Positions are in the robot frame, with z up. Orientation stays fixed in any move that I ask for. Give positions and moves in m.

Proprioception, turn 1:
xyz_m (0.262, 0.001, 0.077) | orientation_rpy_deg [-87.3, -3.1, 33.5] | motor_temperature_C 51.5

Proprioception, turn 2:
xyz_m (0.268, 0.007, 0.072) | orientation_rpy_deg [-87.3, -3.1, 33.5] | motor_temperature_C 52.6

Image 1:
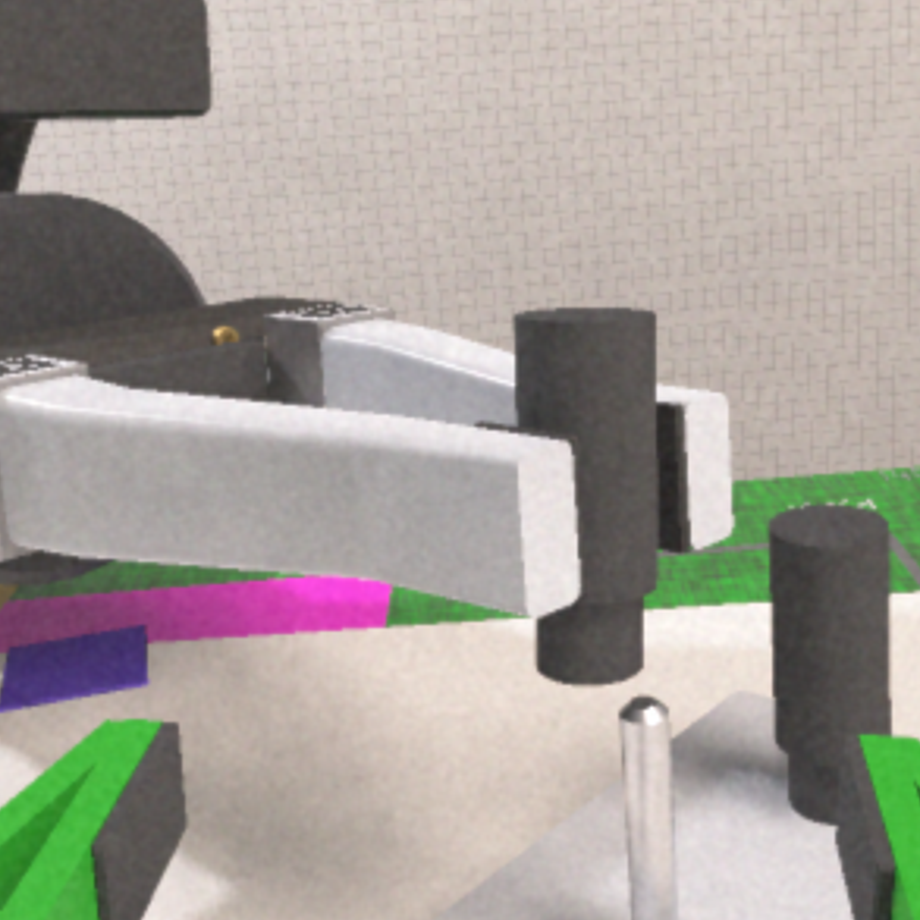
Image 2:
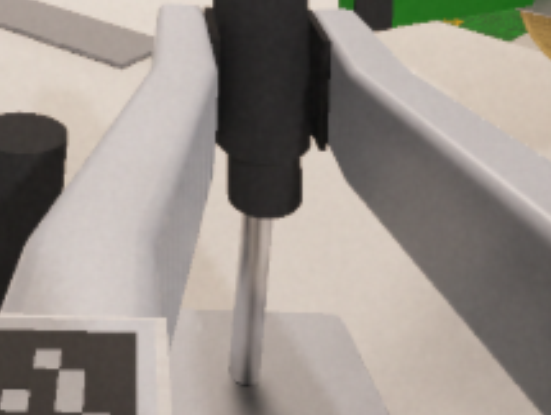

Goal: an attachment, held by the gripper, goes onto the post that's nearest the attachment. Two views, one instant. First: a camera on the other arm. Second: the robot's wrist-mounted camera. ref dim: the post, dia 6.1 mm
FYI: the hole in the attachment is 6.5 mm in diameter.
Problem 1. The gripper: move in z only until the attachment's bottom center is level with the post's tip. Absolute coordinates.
(0.268, 0.007, 0.070)
